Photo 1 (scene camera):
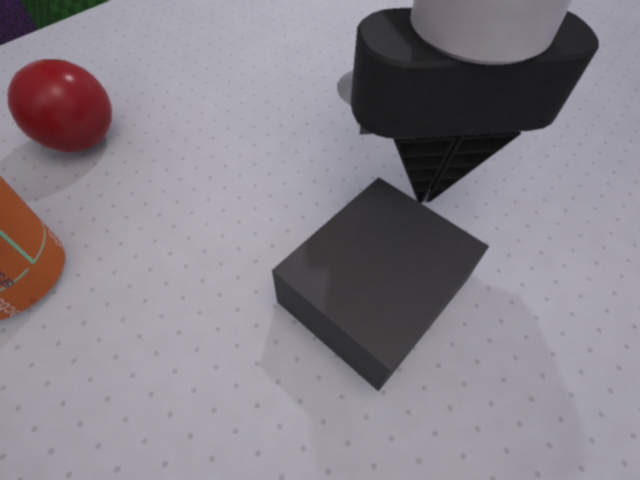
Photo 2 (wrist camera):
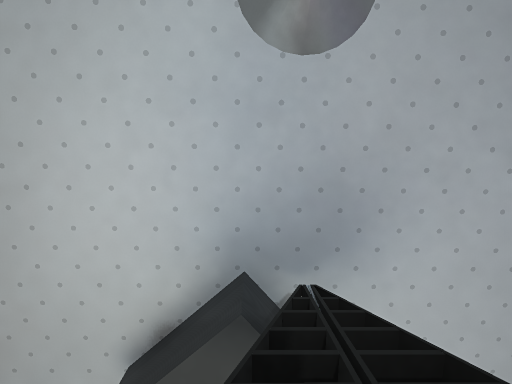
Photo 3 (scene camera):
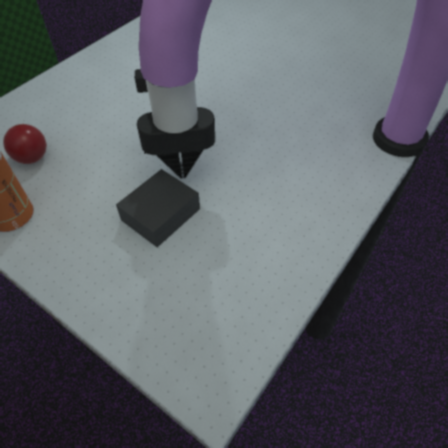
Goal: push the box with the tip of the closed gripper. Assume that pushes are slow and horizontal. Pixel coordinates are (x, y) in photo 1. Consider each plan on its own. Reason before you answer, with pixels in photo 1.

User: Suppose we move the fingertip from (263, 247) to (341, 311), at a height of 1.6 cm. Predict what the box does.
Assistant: Center of mass: (378, 275)
Looking along the push, its line passes 3.1 cm right of the center of mass.
Pushing on the right turns it counterclockwise.
Answer: It slides, and turns counterclockwise by about 35° (seen from above).

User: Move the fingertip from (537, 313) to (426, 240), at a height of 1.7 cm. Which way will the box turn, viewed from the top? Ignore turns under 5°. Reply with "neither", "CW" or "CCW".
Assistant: Center of mass: (378, 275)
Looking along the push, its line passes 4.1 cm right of the center of mass.
Pushing on the right turns it counterclockwise.
Answer: CCW
